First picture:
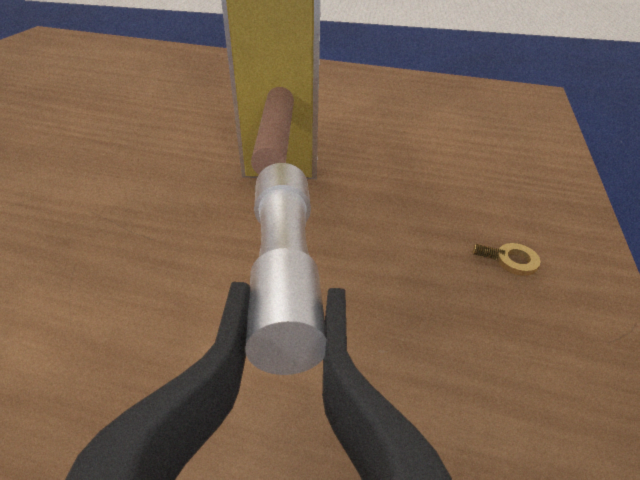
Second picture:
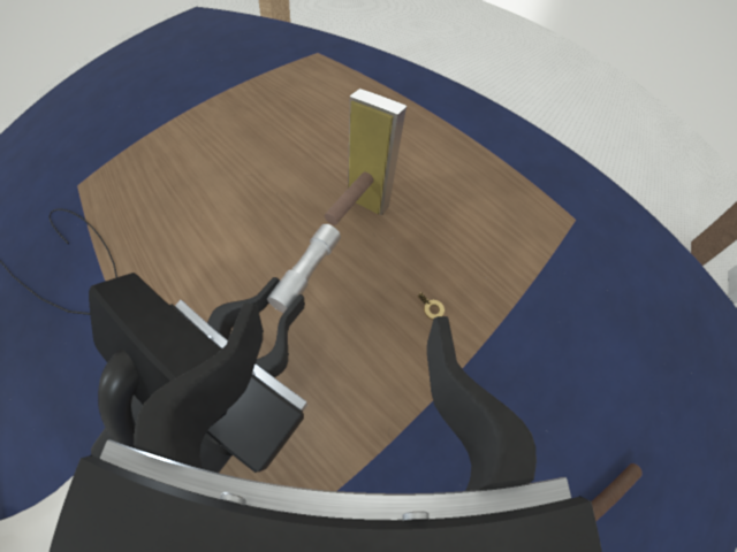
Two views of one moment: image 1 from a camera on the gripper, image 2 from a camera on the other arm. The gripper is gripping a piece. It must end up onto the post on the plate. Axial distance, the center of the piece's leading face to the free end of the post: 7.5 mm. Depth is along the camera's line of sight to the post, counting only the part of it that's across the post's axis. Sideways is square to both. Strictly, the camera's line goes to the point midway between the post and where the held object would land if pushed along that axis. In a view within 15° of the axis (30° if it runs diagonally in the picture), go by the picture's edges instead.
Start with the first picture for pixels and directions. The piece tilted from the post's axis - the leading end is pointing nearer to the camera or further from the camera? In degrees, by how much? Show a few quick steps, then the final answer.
Leading end at (281, 186)
50 mm back along its center line: (285, 290)
If it were straight, that would be at (266, 302)
The difference has a component of 14.0 px nearer to the camera
At about 2.74 px/mm, that's 14.0 / 2.74 = 5.1 mm
Its tail end leans asin(5.1 / 50) = 6° that way, so its leading end points further from the camera
So: 6 degrees further
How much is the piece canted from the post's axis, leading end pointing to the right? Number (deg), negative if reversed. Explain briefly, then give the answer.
Leading end at (281, 186)
50 mm back along its center line: (285, 290)
If it were straight, that would be at (266, 302)
The difference has a component of 16.1 px to the right
At about 4.17 px/mm, that's 16.1 / 4.17 = 3.9 mm
Its tail end leans asin(3.9 / 50) = 4° that way, so its leading end points to the left
So: -4
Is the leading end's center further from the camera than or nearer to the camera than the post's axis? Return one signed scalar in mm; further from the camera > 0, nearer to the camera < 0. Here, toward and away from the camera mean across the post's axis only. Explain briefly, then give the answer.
The first picture: leading end at (281, 186), post at (268, 163)
The second picture: leading end at (330, 232), post at (330, 219)
Let g be the gap along the axis, d the offset away from the first picture's camera, and s the offset to the right in the first picture
s ≈ 5.7 mm
In the first picture it looks 6.4 mm out along the axis: 0.53 g + 0.85 d - 0.03 s = 6.4
In the second picture it looks 7.3 mm out along the axis: 0.88 g + 0.46 d - 0.12 s = 7.3
Solving: g = 7.5 mm, d = 3.1 mm
So: 3.1
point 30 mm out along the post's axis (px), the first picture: (257, 218)
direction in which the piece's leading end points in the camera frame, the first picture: [-0.09, -0.60, 0.80]
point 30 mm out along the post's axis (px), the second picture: (305, 248)
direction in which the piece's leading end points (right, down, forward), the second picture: [0.43, -0.74, 0.51]
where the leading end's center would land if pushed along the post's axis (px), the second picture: (336, 225)
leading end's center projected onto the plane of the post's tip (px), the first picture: (283, 173)
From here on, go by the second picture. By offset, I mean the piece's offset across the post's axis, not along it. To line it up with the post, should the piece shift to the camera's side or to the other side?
the camera's side
